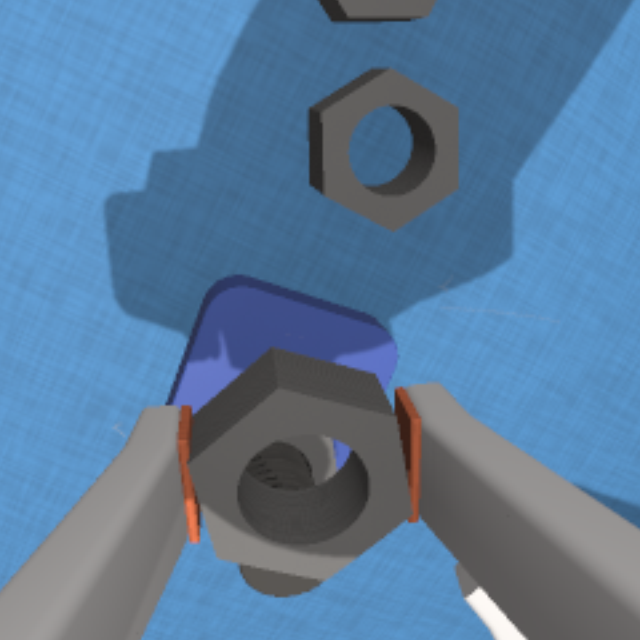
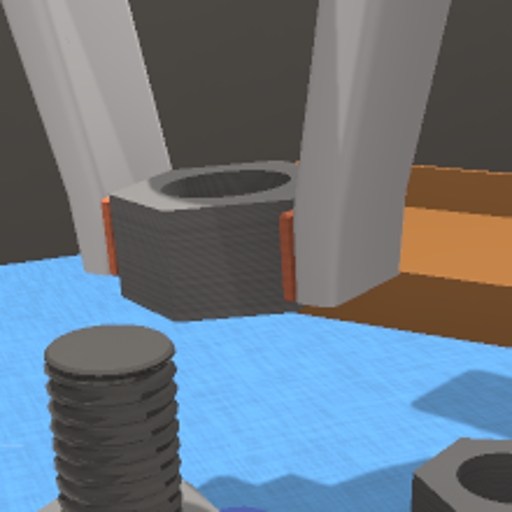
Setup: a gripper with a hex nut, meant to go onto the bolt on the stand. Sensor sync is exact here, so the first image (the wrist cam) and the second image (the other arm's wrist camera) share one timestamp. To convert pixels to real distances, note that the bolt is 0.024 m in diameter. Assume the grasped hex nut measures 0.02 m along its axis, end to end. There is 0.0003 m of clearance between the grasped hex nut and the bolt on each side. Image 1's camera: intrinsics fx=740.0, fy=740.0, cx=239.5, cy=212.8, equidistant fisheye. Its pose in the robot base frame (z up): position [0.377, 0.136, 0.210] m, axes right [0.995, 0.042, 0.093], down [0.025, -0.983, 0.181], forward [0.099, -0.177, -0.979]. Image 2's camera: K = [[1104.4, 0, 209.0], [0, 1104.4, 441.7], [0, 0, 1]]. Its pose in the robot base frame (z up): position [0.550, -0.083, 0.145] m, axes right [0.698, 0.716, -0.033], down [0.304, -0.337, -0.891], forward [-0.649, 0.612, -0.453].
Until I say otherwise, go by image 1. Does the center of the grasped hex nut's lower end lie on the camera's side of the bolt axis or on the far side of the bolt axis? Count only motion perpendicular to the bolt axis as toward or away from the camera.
camera's side
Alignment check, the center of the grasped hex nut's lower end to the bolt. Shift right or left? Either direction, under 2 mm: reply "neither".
left
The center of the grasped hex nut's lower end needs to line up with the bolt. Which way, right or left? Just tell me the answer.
left
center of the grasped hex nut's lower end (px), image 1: (294, 441)
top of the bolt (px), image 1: (289, 561)
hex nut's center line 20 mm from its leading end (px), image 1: (303, 491)
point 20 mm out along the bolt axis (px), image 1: (303, 617)
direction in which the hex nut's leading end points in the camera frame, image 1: [-0.02, -0.19, 0.98]
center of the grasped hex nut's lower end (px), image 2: (234, 288)
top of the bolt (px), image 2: (108, 346)
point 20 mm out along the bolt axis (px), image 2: (100, 236)
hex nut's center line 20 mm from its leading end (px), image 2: (225, 185)
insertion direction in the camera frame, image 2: [0.03, 0.89, 0.45]
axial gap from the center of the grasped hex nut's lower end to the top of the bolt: 1.7 mm
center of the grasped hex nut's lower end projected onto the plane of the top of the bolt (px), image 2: (234, 296)
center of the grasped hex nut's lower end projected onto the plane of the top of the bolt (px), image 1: (293, 437)
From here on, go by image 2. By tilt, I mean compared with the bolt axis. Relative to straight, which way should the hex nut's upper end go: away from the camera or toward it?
Its upper end should go toward the camera.
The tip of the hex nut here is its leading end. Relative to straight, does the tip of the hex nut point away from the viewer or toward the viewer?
toward
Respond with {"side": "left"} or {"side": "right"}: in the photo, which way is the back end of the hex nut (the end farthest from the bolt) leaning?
{"side": "left"}
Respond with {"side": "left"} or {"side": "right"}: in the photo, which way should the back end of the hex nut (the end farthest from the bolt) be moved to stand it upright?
{"side": "right"}
